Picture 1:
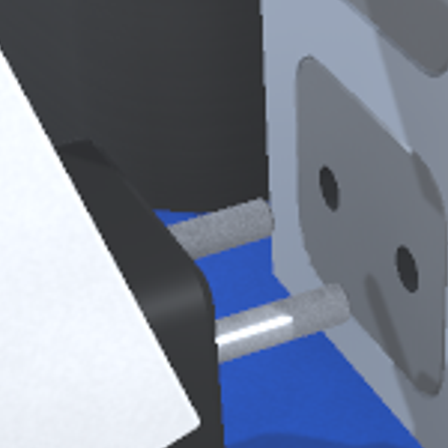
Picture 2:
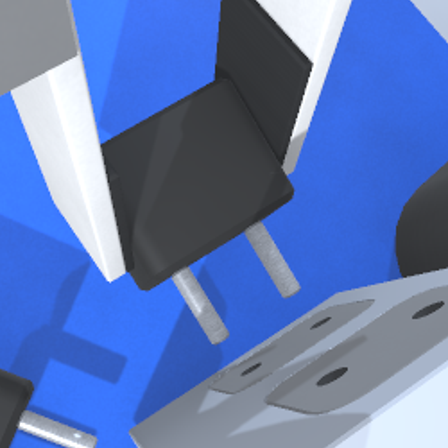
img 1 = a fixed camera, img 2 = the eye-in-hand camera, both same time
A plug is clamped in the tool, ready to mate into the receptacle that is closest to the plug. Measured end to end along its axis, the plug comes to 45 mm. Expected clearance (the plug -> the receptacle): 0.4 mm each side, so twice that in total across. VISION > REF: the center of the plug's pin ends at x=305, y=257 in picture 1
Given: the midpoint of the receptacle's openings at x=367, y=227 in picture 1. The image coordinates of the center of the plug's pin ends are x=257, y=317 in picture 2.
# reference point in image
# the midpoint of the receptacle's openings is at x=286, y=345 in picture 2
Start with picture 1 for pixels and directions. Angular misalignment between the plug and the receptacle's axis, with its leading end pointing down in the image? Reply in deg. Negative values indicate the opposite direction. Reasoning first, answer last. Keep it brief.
Leading end at x=305, y=257
10 mm back along its center line: x=222, y=283
If it were straight, that would be at x=222, y=282
The difference has a component of 0.5 px down in the image
At about 9.42 px/mm, that's 0.5 / 9.42 = 0.1 mm
Its tail end leans asin(0.1 / 10) = 1° that way, so its leading end points up in the image
Final answer: -1
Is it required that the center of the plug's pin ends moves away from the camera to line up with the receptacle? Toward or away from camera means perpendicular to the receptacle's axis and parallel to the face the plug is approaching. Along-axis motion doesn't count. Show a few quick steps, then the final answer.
Picture 1: leading end at x=305, y=257, receptacle at x=367, y=227
Picture 2: leading end at x=257, y=317, receptacle at x=286, y=345
Let g be the gap along the axis, d the offset away from picture 1's camera, and s the offset downward in picture 1
s ≈ 1.1 mm
In picture 1 it looks 7.3 mm out along the axis: 0.92 g + 0.39 d = 7.3
In picture 2 it looks -2.0 mm across the axis (right is positive): 0.59 d - 0.81 s = -2.0
Solving: g = 8.7 mm, d = -1.9 mm
Final answer: Yes
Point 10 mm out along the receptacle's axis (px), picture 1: x=286, y=252
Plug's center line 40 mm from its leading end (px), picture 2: x=159, y=155
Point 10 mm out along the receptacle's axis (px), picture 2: x=262, y=306
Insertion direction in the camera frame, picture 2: [0.53, 0.85, 0.09]
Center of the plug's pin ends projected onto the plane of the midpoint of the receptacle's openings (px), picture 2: x=278, y=351
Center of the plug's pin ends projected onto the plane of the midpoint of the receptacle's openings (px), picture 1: x=376, y=236
